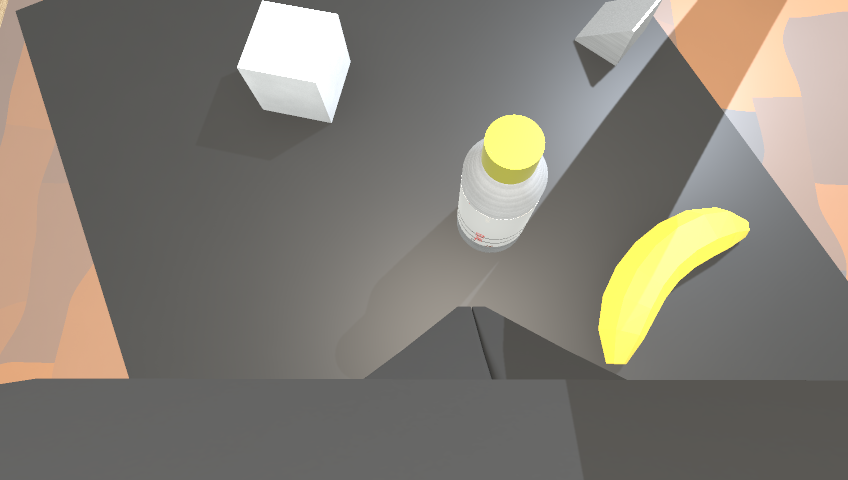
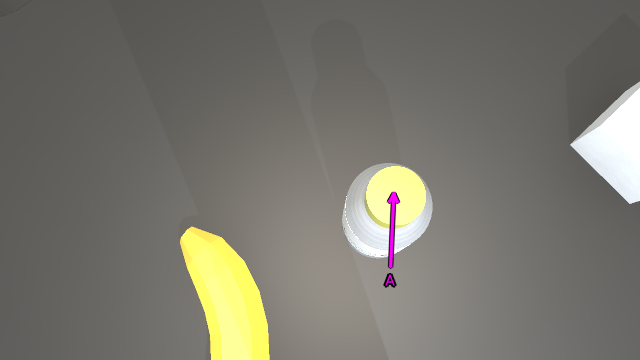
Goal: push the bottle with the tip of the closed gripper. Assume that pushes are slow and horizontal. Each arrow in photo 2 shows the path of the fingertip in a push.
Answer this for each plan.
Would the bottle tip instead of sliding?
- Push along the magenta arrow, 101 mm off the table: Yes
